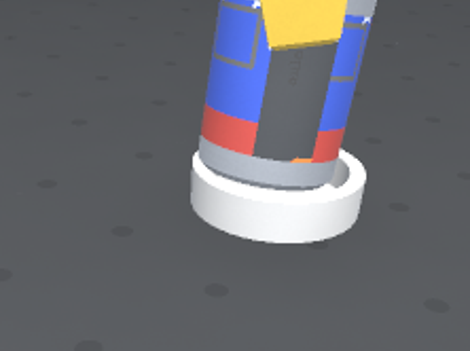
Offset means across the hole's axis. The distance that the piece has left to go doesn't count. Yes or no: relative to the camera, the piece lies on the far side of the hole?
No
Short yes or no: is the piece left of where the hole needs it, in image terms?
Yes
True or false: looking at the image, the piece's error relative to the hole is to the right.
False
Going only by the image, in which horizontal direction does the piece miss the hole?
Leftward
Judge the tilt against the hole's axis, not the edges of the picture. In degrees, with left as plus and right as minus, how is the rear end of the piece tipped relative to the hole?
-4°
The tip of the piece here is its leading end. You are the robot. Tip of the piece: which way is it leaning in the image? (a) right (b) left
b
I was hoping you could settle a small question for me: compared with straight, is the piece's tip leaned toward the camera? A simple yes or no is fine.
Yes
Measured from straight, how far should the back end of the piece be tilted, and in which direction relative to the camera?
8°, toward the camera
